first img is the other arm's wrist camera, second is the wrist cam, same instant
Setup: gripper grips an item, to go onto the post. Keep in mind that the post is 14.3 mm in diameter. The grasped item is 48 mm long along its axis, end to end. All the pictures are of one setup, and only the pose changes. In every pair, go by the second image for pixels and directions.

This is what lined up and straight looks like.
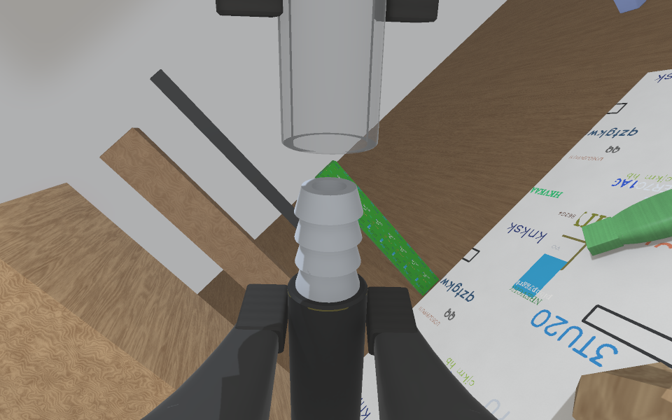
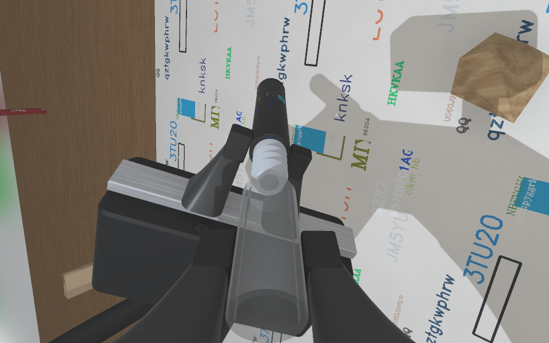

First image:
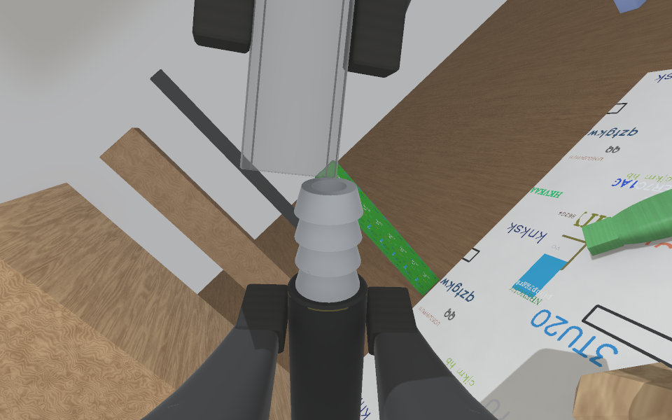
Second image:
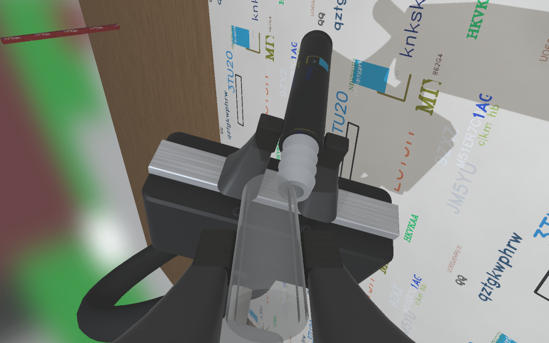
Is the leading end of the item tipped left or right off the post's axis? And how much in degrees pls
Left, 7°
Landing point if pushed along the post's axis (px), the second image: [270, 189]
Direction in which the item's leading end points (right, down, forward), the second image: [0.00, -0.50, 0.87]
